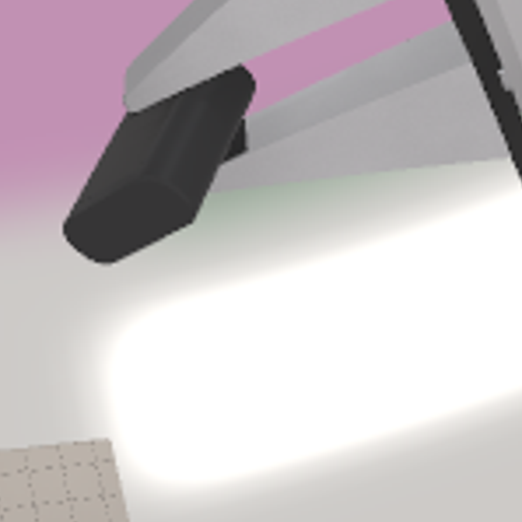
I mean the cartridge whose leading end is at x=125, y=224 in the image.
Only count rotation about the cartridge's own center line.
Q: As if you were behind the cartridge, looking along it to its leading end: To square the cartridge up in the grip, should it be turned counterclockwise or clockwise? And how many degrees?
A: 17° counterclockwise
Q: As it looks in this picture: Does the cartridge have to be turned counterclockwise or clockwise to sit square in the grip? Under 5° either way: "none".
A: clockwise
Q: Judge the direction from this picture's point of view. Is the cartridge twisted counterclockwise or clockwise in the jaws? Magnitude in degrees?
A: 17° counterclockwise
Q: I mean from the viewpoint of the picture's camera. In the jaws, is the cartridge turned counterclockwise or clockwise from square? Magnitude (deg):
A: 17° counterclockwise
